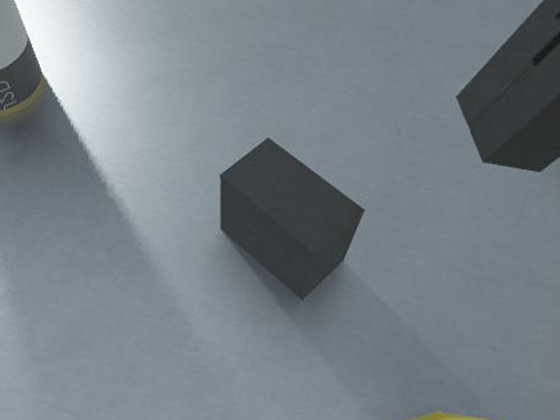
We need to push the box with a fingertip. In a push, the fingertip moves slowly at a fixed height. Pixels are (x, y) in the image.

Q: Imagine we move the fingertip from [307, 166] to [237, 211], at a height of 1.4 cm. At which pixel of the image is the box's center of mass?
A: [285, 220]

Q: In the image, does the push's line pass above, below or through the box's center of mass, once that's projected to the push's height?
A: Above it

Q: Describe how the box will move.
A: It slides, and turns counterclockwise by about 50° (seen from above).
